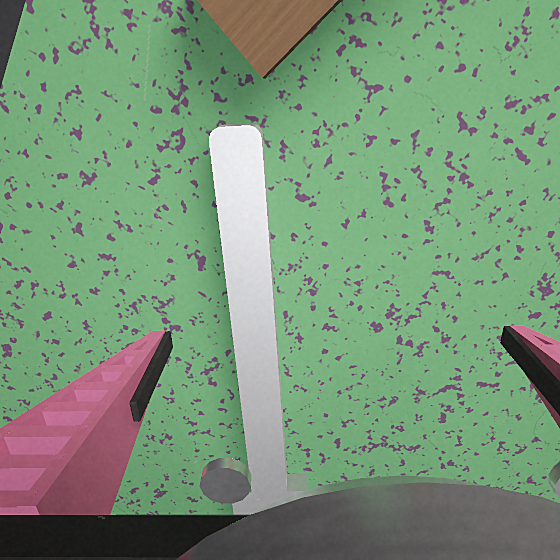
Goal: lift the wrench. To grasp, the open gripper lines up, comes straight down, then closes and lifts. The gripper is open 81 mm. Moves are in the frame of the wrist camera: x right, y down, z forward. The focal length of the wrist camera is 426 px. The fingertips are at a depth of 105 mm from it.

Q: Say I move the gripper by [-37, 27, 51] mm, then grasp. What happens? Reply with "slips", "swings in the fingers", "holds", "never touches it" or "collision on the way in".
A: holds

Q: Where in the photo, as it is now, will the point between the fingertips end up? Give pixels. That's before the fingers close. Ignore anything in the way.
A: [216, 392]

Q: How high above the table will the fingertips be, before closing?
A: 4 mm
